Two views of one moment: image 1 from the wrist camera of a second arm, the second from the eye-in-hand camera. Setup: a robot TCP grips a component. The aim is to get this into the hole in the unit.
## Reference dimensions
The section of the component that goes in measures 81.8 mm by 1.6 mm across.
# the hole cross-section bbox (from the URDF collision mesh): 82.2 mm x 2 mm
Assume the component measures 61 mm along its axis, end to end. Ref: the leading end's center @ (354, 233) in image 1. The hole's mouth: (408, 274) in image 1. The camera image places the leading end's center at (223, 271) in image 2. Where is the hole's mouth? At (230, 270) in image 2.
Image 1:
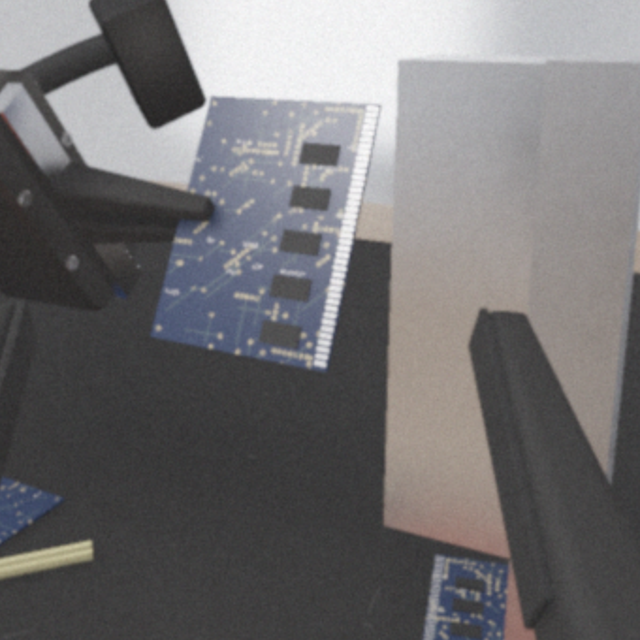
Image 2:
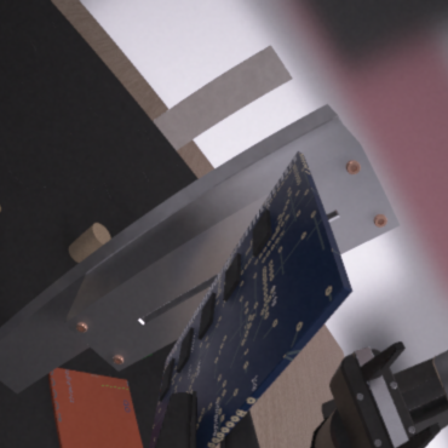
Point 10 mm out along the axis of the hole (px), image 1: (374, 269)
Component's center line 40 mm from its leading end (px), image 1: (238, 219)
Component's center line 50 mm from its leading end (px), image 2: (211, 404)
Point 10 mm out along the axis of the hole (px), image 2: (230, 287)
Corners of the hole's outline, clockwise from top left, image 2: (143, 318), (331, 213), (334, 218), (146, 321)
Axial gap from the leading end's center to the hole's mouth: 20.9 mm
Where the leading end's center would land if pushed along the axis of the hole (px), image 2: (224, 236)
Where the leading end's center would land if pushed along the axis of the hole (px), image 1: (423, 242)

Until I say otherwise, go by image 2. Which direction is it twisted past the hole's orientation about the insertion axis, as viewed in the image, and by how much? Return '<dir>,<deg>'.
counterclockwise,27.8

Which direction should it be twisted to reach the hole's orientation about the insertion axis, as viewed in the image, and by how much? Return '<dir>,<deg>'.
clockwise,27.8

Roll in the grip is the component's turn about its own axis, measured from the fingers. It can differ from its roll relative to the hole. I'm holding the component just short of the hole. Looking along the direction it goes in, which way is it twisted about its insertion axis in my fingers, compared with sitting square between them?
Clockwise

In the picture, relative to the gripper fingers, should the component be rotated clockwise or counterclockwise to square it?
It should be rotated counterclockwise.

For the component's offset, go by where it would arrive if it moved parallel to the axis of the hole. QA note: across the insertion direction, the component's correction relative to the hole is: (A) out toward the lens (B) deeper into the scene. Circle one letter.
B

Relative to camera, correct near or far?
Far

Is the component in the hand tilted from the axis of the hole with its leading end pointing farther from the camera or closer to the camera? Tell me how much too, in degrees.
Farther, 1.4 deg

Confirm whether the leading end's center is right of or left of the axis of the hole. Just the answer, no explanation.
Left

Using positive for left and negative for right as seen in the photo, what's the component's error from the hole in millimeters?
+2.4 mm

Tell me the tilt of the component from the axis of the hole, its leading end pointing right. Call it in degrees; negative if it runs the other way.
1.6

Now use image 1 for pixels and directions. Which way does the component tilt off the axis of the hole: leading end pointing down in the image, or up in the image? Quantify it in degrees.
Down, 0.2 deg

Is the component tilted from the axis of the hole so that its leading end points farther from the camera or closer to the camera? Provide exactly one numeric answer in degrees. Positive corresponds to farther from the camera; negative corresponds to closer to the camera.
-2.1

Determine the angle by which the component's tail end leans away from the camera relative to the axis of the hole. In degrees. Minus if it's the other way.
2.1
